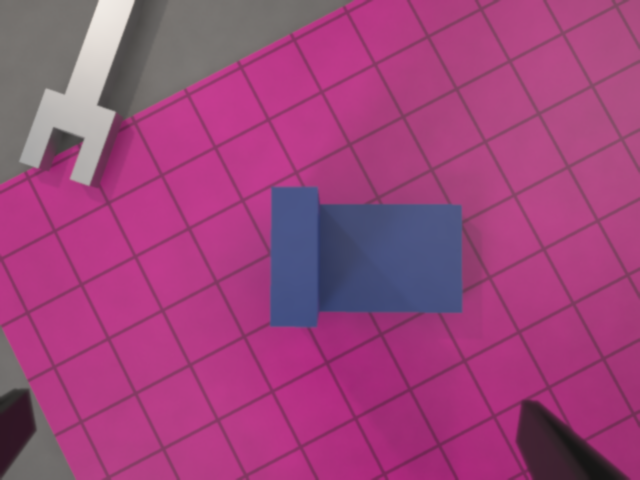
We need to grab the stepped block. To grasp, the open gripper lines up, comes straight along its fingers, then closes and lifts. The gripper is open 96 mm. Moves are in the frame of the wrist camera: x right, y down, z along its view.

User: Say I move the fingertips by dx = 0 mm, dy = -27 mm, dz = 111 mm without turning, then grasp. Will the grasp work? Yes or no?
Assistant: Yes

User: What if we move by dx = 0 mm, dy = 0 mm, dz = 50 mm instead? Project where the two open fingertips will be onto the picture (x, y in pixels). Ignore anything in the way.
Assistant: [128, 353] and [452, 360]

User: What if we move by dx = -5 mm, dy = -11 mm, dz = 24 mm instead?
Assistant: [66, 333] and [459, 341]

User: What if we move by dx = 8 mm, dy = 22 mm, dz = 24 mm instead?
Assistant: [119, 466] and [512, 476]

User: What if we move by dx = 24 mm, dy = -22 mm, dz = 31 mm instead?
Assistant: [193, 285] and [566, 293]

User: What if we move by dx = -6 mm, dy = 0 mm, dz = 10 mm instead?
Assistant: [31, 394] and [471, 403]

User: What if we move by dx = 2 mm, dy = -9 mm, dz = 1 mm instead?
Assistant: [46, 362] and [526, 372]

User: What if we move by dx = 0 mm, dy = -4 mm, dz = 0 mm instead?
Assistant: [33, 387] and [518, 398]
